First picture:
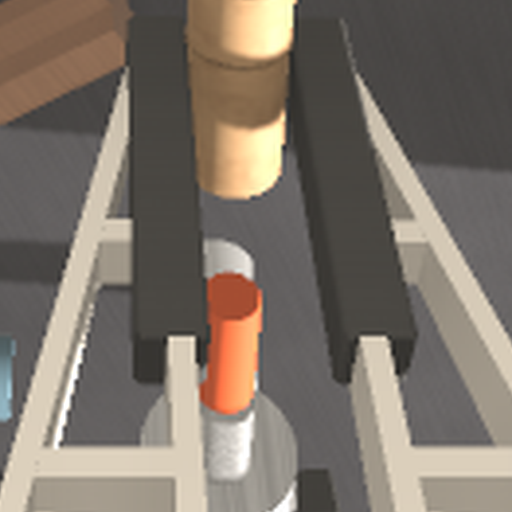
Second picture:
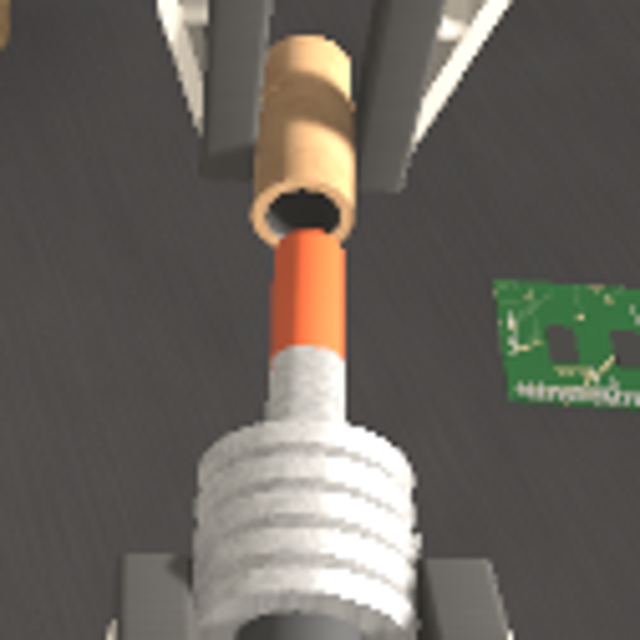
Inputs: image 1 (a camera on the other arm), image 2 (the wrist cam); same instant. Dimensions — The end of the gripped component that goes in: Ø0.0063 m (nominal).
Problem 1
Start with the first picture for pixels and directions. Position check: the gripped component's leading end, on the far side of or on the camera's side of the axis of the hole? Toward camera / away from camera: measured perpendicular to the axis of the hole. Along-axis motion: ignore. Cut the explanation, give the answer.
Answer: Camera's side
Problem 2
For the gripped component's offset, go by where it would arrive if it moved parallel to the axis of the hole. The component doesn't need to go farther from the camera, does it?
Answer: Yes, it does.
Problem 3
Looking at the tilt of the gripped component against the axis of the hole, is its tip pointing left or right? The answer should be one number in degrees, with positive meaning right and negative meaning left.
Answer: 1
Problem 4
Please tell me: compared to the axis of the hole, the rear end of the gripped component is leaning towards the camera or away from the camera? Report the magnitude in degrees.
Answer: Away, 4°
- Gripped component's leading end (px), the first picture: (231, 296)
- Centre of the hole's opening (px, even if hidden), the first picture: (230, 162)
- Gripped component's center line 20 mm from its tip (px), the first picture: (221, 420)
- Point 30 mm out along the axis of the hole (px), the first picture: (217, 370)
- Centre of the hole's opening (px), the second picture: (302, 216)
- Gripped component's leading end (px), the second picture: (308, 251)
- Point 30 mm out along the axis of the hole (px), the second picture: (299, 454)
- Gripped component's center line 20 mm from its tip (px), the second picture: (305, 431)
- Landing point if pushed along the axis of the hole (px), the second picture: (308, 168)
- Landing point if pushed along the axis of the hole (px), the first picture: (237, 208)
